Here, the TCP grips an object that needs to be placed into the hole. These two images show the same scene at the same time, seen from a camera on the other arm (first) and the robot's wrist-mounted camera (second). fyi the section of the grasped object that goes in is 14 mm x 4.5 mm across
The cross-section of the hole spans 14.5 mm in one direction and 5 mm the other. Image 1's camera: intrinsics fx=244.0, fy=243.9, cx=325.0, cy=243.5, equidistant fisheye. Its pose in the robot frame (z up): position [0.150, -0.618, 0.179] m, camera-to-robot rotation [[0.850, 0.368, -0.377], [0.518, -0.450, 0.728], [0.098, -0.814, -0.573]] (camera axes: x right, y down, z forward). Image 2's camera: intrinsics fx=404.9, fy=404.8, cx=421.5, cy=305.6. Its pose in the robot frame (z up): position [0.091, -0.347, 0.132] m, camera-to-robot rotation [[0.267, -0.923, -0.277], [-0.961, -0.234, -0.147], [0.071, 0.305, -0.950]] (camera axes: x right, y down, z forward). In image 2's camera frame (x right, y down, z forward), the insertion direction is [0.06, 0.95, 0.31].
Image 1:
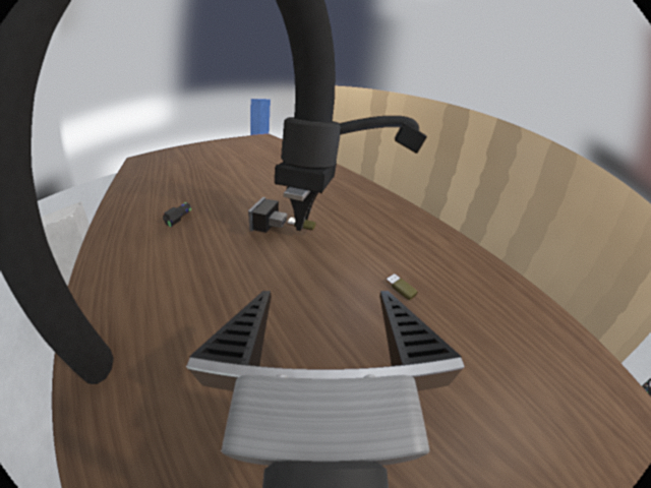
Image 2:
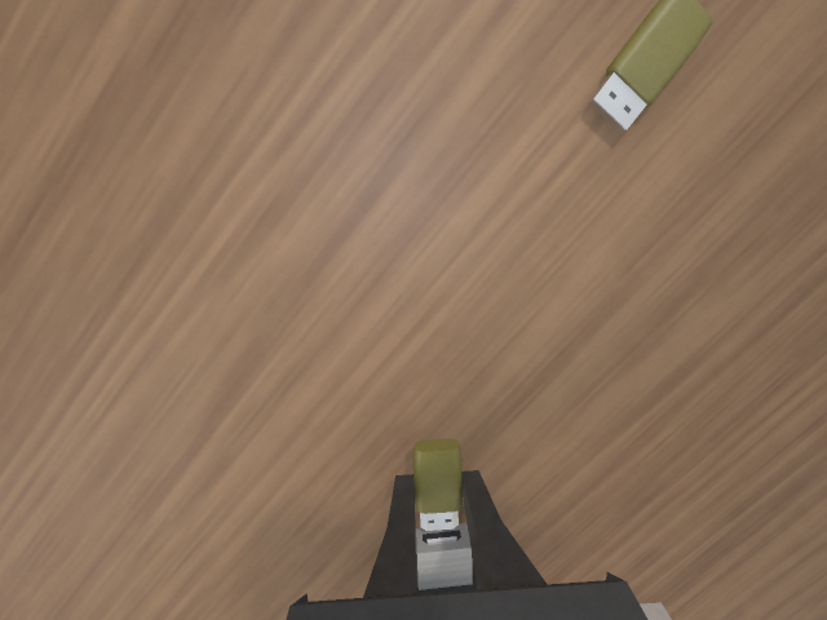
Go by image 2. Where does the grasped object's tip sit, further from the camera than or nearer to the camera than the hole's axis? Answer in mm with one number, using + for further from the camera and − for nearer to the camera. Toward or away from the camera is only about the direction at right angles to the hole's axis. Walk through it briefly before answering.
Image 2: tip at (439, 525), hole at (441, 537)
Image 1: tip at (289, 220), hole at (284, 220)
Let g be the gap along the axis, d the offset away from image 2's camera, and s the offset to the right in image 2
s ≈ -0.6 mm
In image 2 it looks 3.9 mm out along the axis: 0.67 g + 0.74 d = 3.9
In image 1 it looks 6.6 mm out along the axis: 0.95 g + 0.14 d - 0.27 s = 6.6
Solving: g = 6.9 mm, d = -1.0 mm
Answer: -1.0
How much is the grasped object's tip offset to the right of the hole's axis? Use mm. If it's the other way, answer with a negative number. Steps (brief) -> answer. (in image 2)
Tip at (439, 525), hole at (441, 537)
Gap along the axis ≈ 6.9 mm
Pushed straight in, it lands at (440, 539)
Its miss has a component of 1.7 px to the left
Scale that way ≈ 2.65 px/mm
Offset = 1.7 / 2.65 = 0.6 mm
Answer: -0.6
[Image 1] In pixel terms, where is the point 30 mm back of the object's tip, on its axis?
(310, 225)
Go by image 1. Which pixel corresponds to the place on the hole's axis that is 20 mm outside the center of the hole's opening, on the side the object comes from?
(298, 223)
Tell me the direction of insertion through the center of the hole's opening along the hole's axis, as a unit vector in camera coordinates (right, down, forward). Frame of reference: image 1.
[-0.97, -0.20, 0.12]
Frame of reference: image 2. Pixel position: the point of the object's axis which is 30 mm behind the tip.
(437, 456)
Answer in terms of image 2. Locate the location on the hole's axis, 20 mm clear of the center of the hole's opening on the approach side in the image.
(439, 495)
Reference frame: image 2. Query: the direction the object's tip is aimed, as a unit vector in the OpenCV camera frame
[0.04, 0.96, 0.29]
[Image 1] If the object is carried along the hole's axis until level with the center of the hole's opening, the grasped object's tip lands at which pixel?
(284, 219)
